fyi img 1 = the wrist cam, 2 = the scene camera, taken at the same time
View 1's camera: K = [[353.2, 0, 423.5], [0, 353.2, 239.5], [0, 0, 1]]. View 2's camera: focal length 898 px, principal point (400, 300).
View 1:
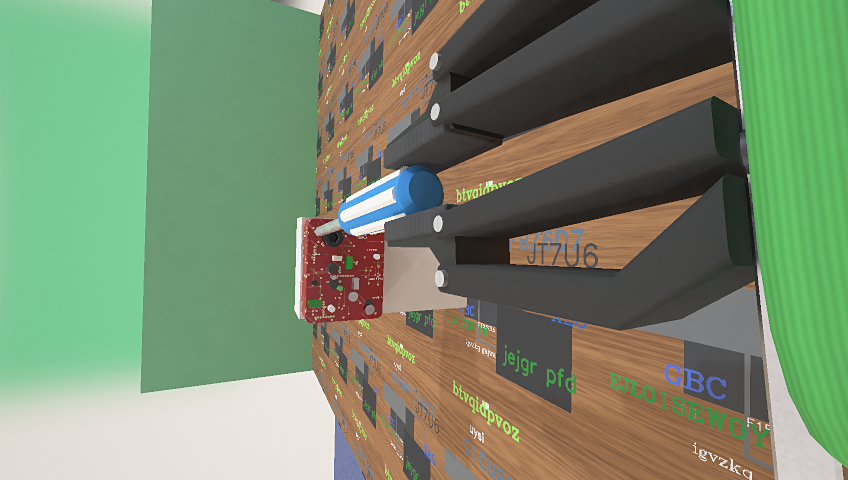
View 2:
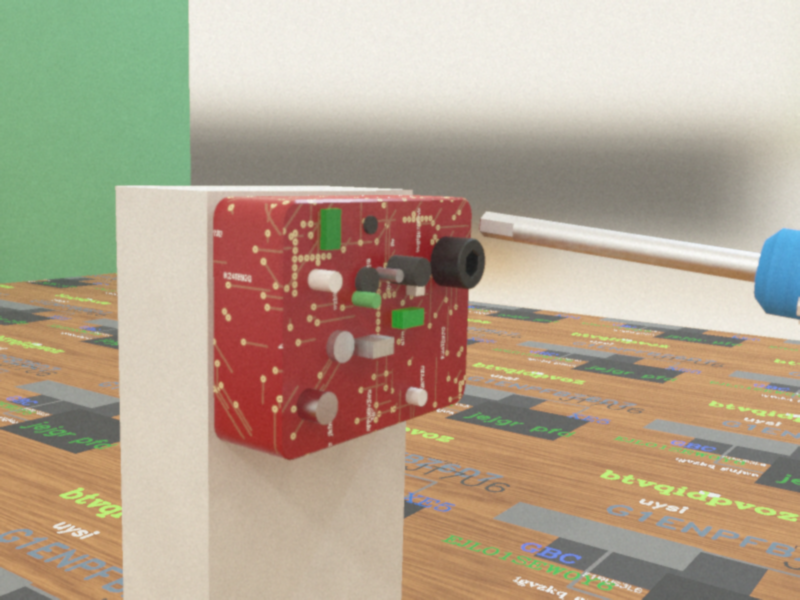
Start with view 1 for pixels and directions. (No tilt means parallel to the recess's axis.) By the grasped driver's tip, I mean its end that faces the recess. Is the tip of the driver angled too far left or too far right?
Too far left
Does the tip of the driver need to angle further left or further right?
Further right
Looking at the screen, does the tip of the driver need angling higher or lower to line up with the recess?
Higher
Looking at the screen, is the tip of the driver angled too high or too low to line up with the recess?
Too low
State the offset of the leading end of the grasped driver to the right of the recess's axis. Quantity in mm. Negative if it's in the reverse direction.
-10.4
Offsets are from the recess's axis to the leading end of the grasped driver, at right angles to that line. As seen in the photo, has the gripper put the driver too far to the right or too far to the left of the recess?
It has put it too far to the left.
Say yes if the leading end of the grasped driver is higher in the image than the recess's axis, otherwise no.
Yes
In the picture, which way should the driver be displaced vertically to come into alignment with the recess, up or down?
Down
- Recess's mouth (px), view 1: (333, 237)
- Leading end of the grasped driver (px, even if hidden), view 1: (319, 231)
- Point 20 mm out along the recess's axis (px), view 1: (340, 238)
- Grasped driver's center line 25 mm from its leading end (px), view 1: (329, 227)
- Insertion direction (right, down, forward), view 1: [-0.44, -0.02, 0.90]
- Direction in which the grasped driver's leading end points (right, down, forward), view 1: [-0.52, 0.08, 0.85]
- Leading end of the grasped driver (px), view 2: (483, 223)
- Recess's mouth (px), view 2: (472, 264)
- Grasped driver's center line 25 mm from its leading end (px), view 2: (572, 238)
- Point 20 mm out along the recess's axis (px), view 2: (539, 270)
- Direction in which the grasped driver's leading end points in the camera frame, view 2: [-0.85, -0.19, 0.48]
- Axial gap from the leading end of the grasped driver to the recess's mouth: 0.6 mm
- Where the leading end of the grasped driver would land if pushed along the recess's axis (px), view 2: (481, 223)
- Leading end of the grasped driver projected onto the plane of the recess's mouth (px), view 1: (318, 231)
